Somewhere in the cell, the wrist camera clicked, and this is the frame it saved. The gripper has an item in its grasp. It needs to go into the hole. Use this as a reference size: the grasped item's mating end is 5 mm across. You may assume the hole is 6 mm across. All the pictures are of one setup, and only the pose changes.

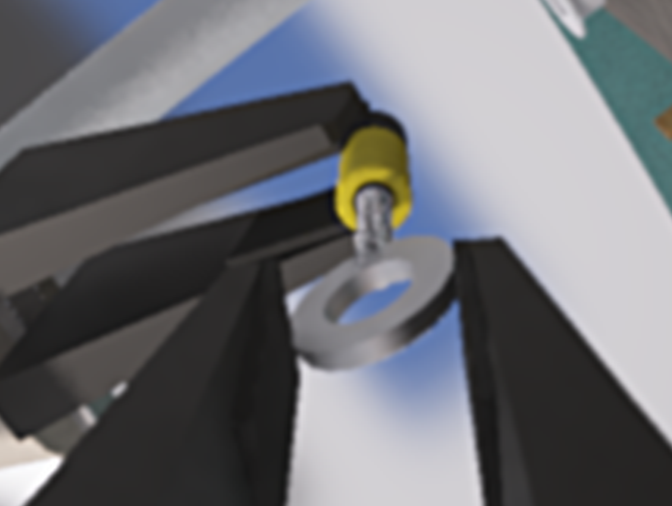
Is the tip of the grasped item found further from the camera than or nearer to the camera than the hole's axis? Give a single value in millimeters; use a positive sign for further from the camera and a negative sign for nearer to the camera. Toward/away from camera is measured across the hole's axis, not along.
0

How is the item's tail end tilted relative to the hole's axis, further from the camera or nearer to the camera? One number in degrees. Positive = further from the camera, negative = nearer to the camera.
0

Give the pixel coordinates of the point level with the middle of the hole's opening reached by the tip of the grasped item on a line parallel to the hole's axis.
(374, 201)

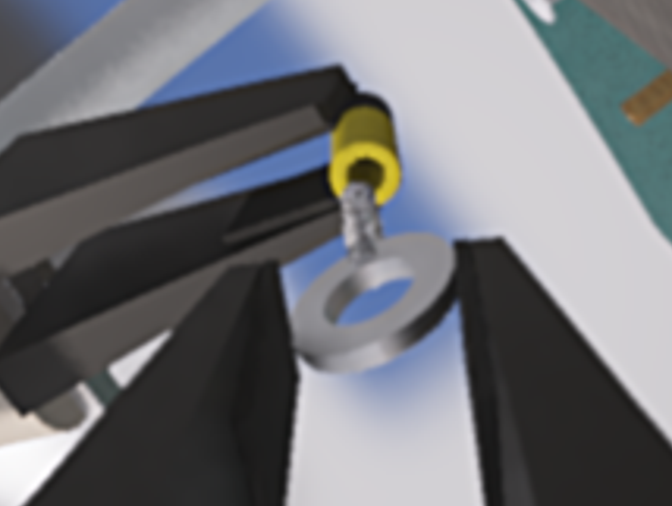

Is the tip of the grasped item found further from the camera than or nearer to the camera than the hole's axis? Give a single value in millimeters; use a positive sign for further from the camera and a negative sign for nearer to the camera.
-1

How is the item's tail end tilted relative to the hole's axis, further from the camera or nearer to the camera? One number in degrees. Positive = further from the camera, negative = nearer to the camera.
1

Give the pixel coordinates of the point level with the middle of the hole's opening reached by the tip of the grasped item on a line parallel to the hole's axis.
(357, 170)

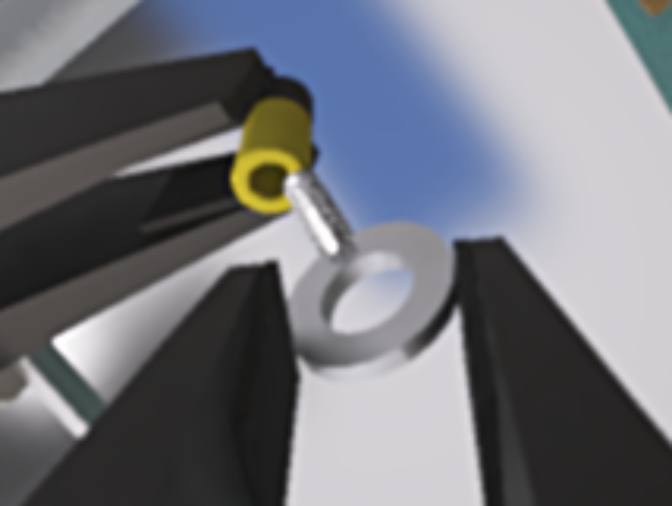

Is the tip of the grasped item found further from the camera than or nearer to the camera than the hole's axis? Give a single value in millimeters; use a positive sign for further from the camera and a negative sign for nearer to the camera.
-2

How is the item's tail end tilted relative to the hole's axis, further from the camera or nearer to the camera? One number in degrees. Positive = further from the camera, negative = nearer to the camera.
-4

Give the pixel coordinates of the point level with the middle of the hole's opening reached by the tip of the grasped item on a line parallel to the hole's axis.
(302, 175)

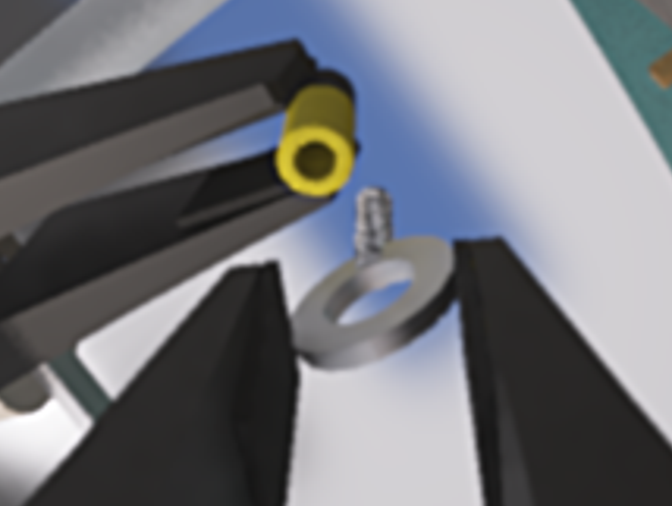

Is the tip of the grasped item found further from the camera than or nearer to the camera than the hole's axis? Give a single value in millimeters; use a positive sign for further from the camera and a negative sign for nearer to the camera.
5

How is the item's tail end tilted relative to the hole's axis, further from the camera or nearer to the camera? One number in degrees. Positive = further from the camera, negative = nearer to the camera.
-3

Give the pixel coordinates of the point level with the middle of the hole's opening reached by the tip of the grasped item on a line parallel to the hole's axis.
(374, 198)
